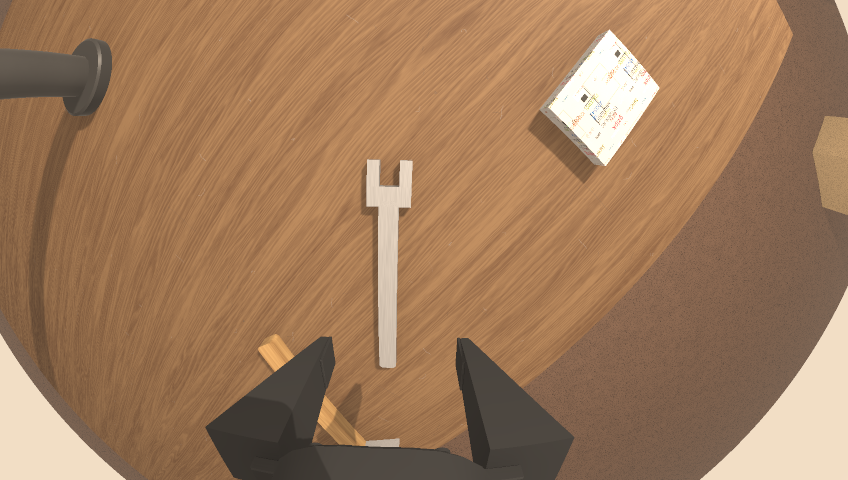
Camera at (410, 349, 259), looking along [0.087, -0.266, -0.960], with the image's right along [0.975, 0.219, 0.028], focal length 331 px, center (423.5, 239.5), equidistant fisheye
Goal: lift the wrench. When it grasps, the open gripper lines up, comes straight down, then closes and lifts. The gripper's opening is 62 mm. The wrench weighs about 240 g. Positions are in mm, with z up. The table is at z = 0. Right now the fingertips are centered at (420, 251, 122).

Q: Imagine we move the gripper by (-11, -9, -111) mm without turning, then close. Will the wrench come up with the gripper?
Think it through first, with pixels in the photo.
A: Open fingertips: (348, 277) and (424, 278)
Their height above the table: 12 mm
Way in: clear.
Between the pads: nothing. They close 2 mm short of it.
Answer: No.

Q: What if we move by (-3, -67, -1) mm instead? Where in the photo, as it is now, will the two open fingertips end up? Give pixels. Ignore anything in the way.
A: (322, 429) and (421, 433)

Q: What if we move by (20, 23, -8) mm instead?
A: (379, 312) and (502, 310)
